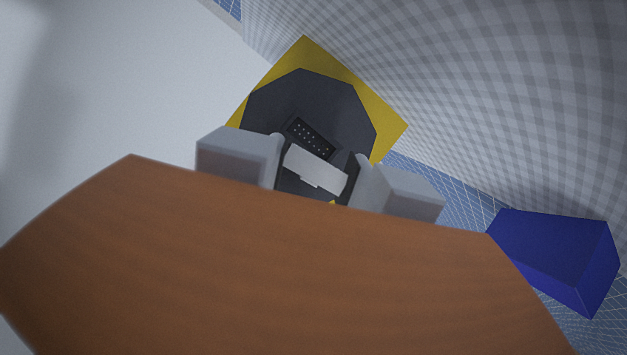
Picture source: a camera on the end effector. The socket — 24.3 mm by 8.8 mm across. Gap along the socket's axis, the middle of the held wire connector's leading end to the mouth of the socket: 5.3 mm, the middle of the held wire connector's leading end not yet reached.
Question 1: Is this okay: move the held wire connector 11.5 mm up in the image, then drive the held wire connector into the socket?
Not yet. Turn the held wire connector 10 degrees clockwise, as seen from its rear end. Then make that move, and push it straight in.
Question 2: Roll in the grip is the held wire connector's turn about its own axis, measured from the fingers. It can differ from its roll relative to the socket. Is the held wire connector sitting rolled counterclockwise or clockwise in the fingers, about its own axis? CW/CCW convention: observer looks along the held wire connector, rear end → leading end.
clockwise
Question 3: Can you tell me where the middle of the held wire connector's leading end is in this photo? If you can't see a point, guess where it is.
(312, 164)
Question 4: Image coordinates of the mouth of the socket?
(311, 139)
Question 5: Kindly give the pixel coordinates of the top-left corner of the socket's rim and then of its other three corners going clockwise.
(297, 116), (336, 148), (325, 162), (285, 130)
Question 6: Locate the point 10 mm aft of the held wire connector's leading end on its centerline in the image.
(314, 167)
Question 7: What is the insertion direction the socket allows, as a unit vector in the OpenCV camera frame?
[-0.07, -0.16, 0.98]
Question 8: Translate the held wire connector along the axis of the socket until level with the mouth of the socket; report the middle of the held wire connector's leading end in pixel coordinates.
(311, 163)
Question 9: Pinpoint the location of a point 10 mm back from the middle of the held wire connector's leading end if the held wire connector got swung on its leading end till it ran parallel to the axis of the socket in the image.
(314, 167)
